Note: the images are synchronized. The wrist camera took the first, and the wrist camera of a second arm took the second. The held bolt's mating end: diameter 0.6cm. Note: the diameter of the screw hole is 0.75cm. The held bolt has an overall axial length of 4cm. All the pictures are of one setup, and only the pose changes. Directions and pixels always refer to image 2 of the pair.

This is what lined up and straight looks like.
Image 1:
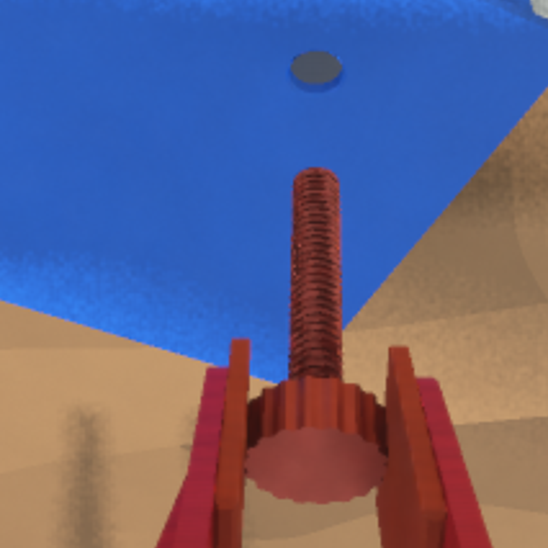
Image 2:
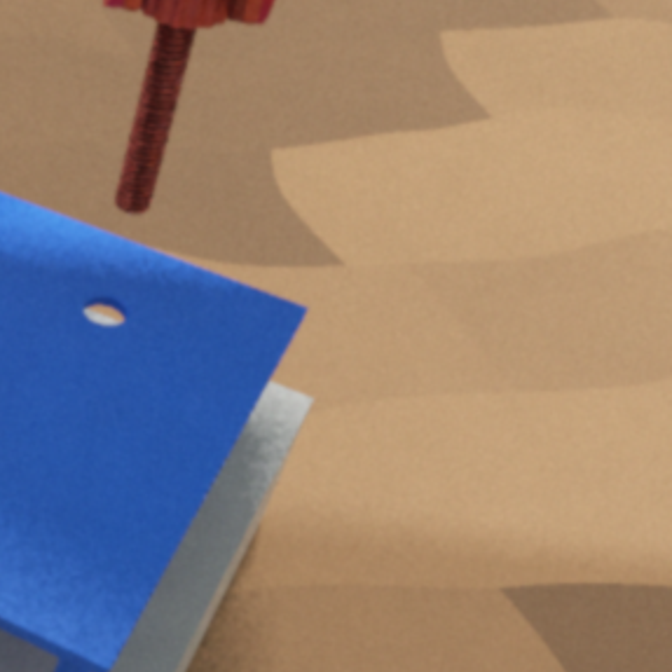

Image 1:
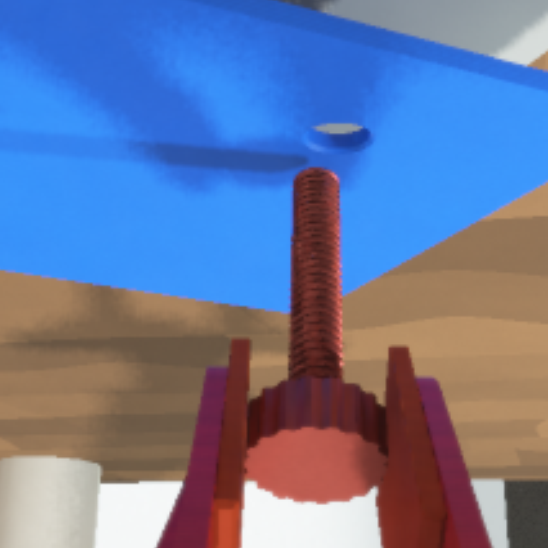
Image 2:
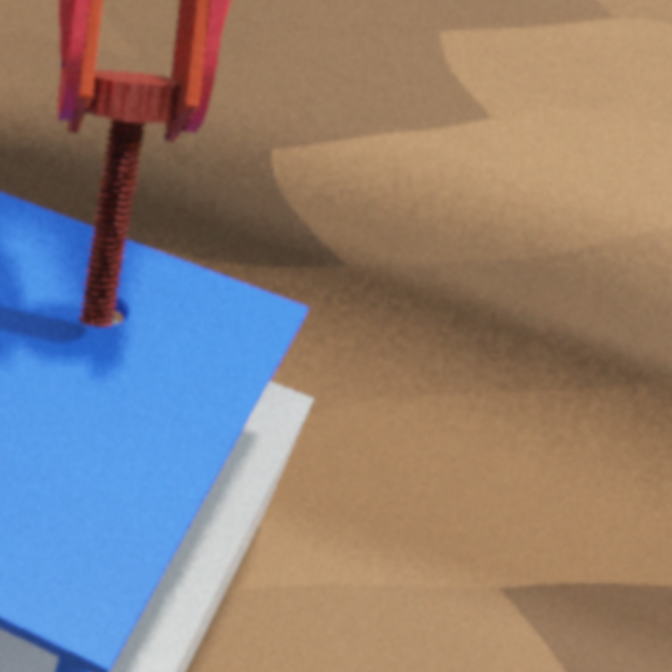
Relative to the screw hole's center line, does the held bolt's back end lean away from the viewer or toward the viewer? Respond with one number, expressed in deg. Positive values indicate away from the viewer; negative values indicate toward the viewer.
22
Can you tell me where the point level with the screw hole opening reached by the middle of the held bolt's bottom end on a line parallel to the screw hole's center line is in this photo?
(92,334)

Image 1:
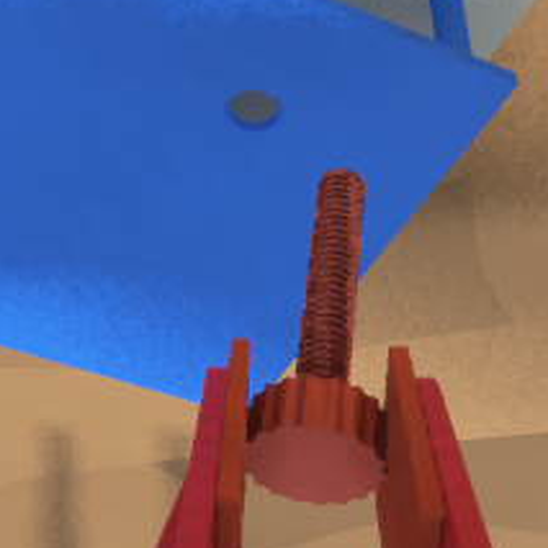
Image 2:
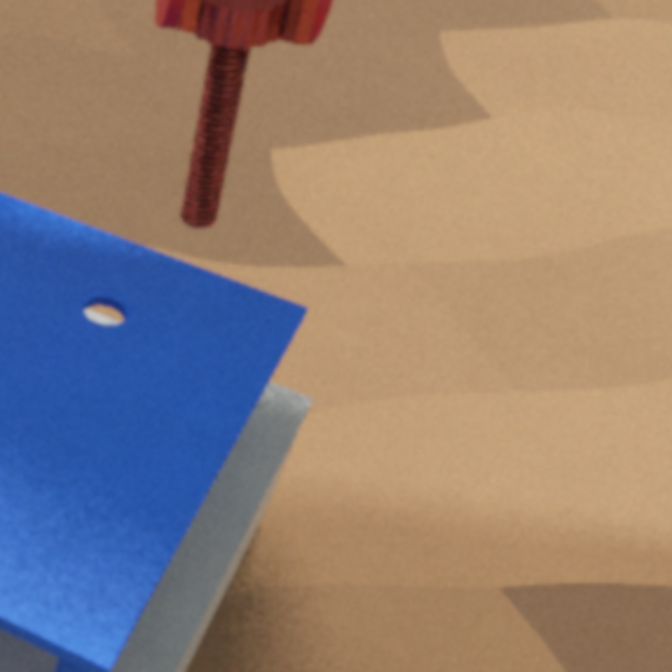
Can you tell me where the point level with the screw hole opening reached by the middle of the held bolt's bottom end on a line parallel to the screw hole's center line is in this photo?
(173,301)

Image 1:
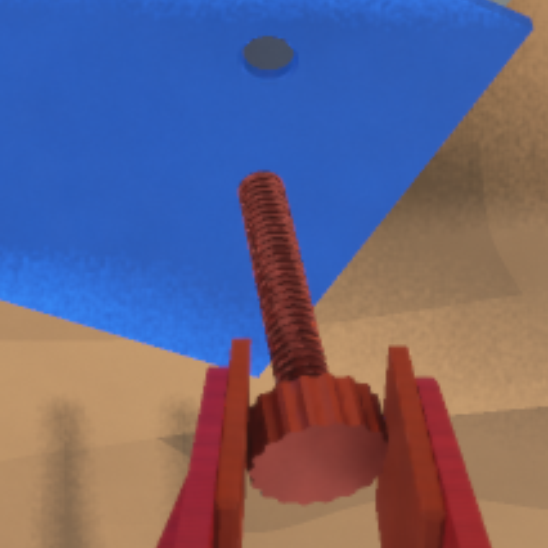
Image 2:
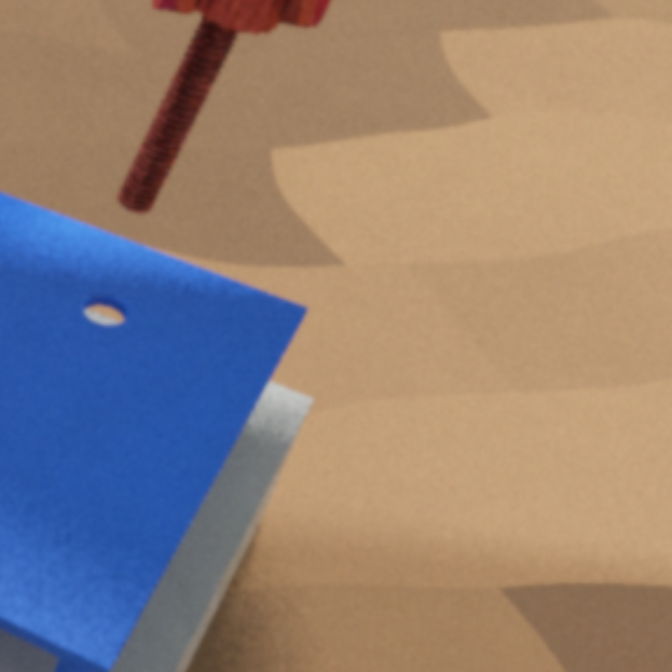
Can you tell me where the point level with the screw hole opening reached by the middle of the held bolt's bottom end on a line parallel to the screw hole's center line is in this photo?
(105,315)
